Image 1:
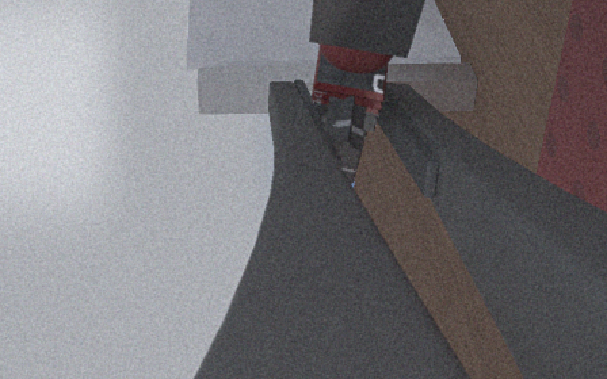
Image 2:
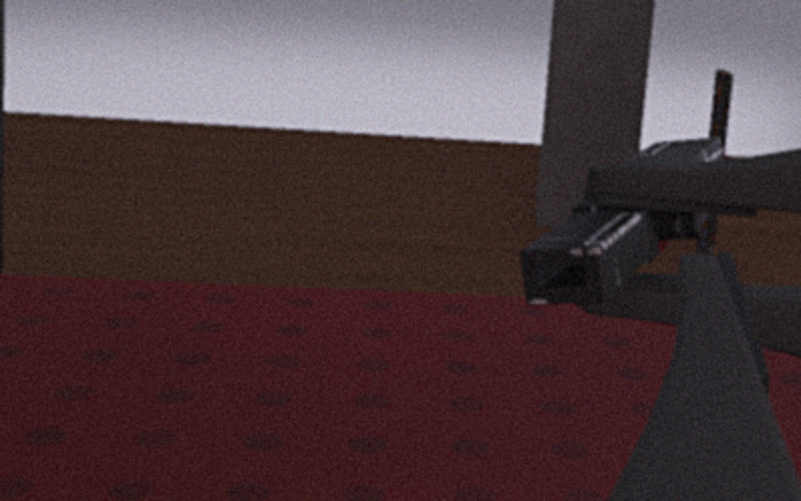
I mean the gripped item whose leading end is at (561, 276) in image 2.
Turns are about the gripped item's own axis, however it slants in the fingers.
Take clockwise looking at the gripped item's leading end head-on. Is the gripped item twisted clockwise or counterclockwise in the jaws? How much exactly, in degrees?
Counterclockwise, 14°
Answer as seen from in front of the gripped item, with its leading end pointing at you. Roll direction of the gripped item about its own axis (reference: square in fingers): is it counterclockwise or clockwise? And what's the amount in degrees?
Counterclockwise, 14°
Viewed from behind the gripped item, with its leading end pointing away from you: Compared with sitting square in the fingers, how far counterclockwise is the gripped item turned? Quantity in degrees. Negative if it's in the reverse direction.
-14
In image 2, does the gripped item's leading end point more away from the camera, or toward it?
Toward
